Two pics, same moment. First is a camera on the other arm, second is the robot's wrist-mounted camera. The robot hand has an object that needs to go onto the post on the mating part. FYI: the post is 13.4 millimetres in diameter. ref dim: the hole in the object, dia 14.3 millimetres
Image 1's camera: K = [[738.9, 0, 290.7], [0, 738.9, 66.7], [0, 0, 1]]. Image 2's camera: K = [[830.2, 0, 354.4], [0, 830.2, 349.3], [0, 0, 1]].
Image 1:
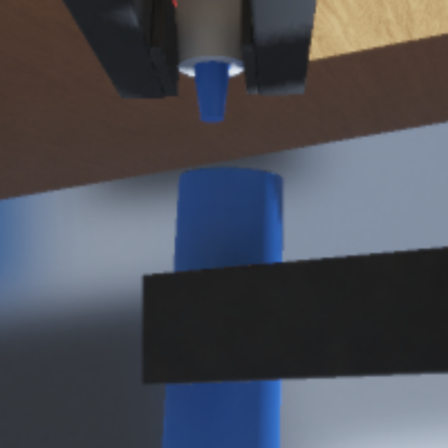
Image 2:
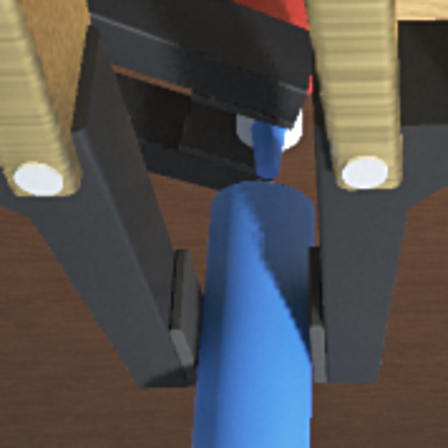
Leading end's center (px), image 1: [231, 177]
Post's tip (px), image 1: [212, 119]
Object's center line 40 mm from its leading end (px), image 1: [221, 437]
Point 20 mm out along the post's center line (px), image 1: [213, 234]
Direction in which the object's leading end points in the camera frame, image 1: [0.01, -0.94, 0.33]
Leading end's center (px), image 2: [263, 209]
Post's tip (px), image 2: [267, 172]
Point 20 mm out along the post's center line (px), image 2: [265, 266]
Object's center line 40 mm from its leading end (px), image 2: [251, 431]
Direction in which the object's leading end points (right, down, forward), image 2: [0.00, -0.92, 0.39]
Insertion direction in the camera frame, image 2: [-0.02, -0.90, 0.44]
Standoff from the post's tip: 11 mm
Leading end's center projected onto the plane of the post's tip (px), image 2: [264, 159]
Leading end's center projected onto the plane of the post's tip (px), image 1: [230, 116]
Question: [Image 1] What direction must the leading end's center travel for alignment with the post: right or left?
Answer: Left
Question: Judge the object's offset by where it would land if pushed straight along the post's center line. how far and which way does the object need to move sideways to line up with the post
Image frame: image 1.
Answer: 3 mm left
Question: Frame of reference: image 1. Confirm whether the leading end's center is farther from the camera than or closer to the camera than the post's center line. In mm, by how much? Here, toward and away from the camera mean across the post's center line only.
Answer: Closer, 2 mm
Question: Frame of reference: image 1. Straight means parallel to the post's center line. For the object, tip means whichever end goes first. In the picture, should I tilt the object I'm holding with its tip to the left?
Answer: Yes
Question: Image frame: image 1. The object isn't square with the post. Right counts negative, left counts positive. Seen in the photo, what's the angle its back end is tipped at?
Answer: 3.2°
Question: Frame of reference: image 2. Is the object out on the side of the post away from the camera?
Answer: No
